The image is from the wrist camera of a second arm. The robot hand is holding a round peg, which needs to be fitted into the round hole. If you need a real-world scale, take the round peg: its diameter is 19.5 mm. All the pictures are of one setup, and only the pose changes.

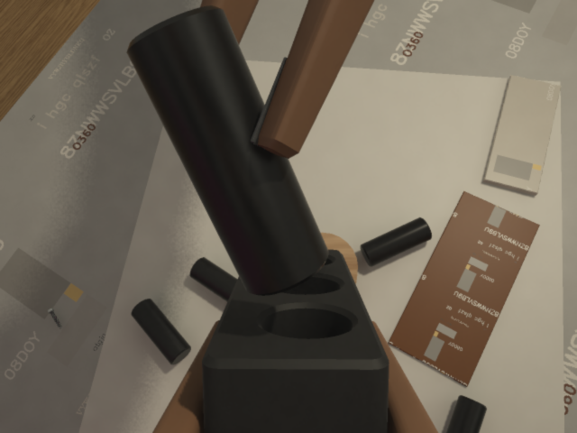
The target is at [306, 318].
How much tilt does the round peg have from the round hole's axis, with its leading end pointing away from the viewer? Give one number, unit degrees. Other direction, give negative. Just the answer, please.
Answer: 9
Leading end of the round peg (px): [288, 272]
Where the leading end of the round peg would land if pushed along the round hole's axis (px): [288, 329]
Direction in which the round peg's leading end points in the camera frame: [0.40, 0.88, 0.26]

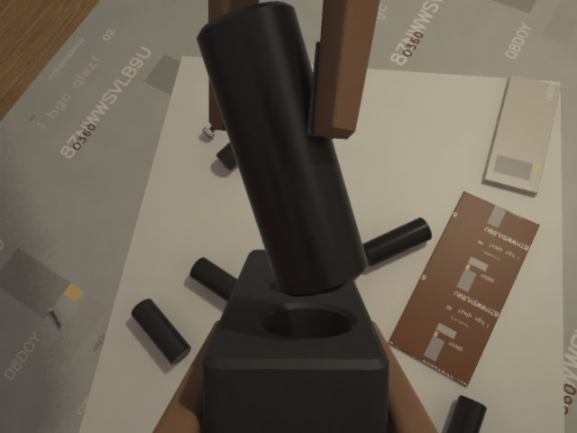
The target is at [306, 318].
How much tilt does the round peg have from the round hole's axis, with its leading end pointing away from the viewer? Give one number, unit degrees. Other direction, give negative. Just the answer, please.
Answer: 3
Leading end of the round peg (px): [323, 278]
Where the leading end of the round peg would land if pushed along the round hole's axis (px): [322, 333]
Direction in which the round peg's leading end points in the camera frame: [0.29, 0.94, 0.18]

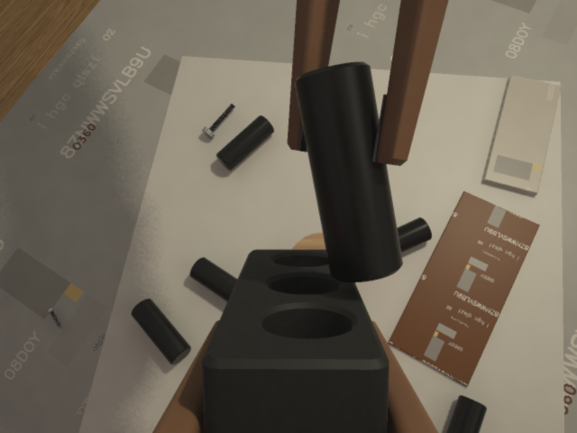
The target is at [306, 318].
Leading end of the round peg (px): [366, 271]
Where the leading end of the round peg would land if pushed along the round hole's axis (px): [366, 293]
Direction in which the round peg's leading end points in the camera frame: [0.19, 0.97, 0.14]

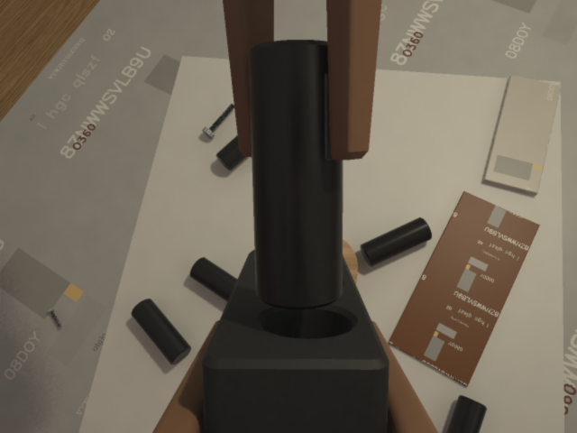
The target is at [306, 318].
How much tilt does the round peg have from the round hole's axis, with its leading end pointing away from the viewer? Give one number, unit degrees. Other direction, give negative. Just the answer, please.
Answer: 2
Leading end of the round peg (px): [299, 295]
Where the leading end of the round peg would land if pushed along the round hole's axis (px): [299, 321]
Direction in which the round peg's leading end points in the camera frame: [0.02, 0.98, 0.18]

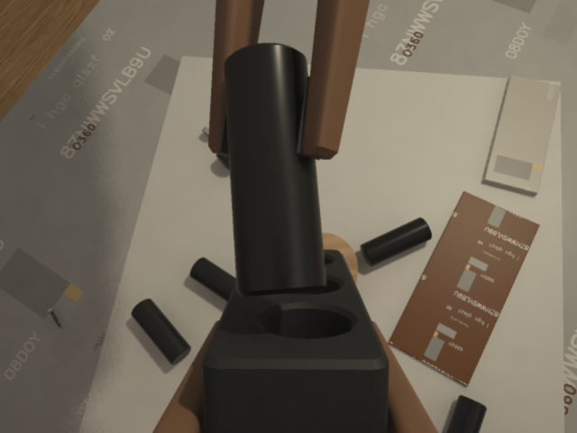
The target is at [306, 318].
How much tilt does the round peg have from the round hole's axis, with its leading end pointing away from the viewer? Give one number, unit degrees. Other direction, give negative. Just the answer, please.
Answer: -17
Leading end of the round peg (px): [282, 293]
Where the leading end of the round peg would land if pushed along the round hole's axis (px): [282, 328]
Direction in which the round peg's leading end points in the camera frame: [0.08, 0.99, -0.15]

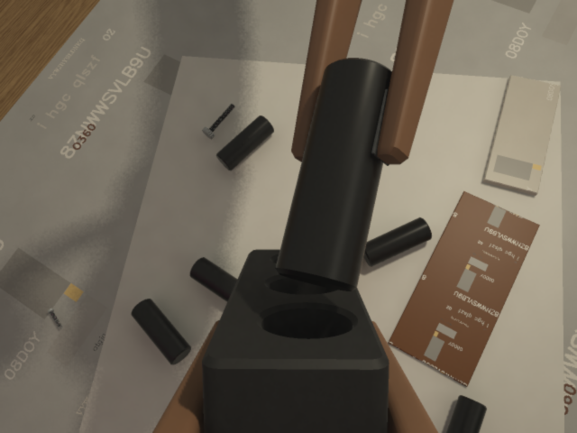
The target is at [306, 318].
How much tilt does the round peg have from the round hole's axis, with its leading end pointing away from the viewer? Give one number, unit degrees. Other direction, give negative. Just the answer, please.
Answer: -20
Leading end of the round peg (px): [314, 282]
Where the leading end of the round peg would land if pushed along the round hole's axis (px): [314, 315]
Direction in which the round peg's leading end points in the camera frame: [-0.24, 0.95, -0.18]

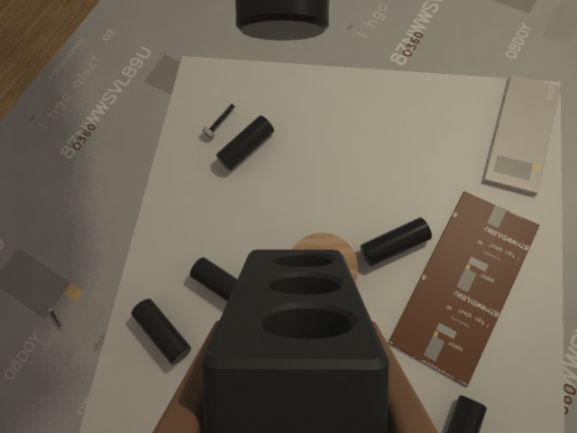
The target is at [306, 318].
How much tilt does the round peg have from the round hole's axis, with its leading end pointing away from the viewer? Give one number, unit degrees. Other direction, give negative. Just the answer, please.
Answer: 0
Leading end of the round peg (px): [282, 31]
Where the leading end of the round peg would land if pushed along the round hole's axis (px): [283, 320]
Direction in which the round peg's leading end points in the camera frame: [0.00, 0.99, 0.14]

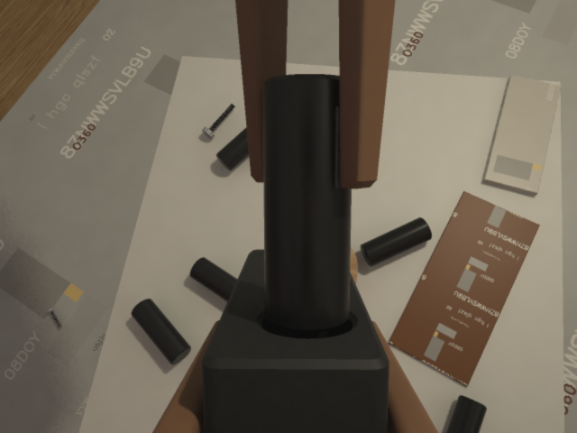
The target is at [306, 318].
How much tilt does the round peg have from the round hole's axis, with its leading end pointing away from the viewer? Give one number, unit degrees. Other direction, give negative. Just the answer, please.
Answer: 0
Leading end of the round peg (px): [306, 318]
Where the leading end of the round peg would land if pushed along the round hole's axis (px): [306, 318]
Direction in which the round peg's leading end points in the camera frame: [0.00, 0.99, 0.14]
